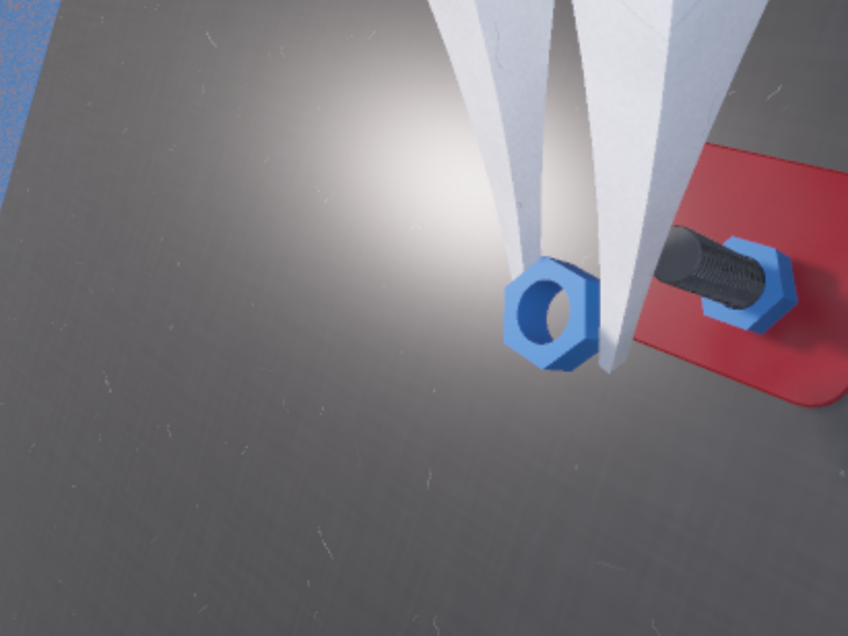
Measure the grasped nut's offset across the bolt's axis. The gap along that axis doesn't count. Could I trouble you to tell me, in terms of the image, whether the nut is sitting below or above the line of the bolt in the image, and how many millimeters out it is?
Below, 18.0 mm

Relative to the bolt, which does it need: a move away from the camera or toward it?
toward
